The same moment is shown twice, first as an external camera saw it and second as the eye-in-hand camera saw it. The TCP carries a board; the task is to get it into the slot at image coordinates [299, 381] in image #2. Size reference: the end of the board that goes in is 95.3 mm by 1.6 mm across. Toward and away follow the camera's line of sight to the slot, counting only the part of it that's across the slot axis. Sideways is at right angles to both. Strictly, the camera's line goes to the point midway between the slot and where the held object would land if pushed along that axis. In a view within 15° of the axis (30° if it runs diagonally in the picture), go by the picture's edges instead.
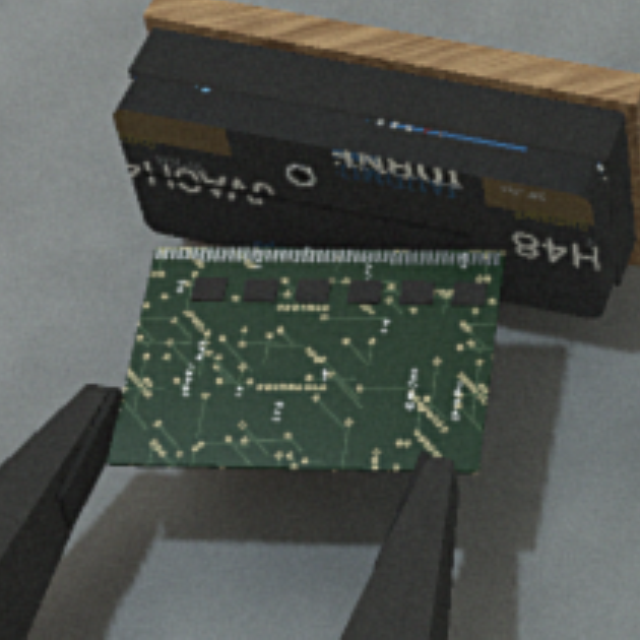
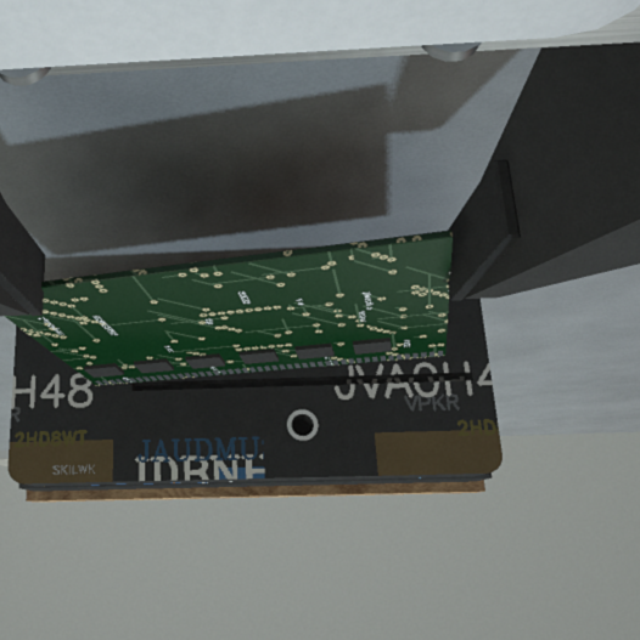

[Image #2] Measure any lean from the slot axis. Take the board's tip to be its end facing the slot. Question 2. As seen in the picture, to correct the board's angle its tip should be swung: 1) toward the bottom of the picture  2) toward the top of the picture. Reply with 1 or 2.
2

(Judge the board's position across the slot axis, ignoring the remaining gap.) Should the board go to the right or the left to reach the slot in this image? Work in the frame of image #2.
The right

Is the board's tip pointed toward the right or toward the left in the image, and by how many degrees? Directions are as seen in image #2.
Toward the right, 12°

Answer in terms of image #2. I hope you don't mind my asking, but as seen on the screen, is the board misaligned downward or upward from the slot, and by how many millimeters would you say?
Upward, 1 mm
